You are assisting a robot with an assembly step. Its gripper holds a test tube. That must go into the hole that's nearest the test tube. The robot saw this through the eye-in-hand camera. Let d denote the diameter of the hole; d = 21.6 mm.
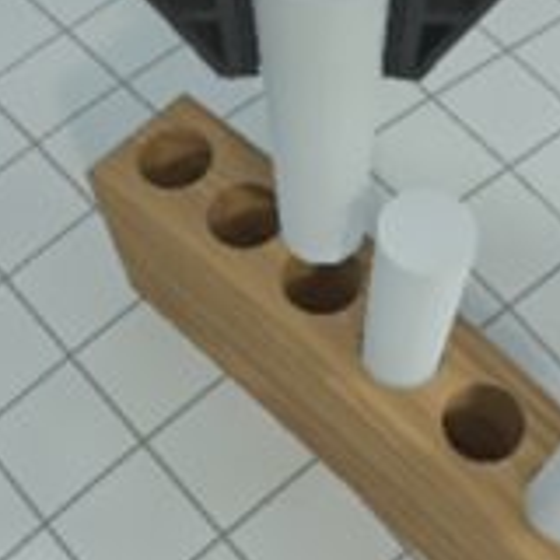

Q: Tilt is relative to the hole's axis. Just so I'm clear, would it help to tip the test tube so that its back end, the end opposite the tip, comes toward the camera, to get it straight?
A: No

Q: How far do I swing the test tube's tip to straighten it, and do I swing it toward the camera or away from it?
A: 8°, toward the camera

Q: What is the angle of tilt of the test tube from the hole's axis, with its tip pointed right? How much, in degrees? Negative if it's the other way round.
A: 1

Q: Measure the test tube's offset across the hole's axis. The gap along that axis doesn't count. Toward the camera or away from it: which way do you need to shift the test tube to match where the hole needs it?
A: Toward
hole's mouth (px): x=321, y=278
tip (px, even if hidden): x=322, y=227
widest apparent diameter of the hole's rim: 83 px
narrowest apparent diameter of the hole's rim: 72 px
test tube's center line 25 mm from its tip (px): x=322, y=185
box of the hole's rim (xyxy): [280, 243, 362, 315]
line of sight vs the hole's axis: 27°
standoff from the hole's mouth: 19.2 mm
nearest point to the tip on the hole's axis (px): x=322, y=243
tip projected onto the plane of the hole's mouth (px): x=322, y=263
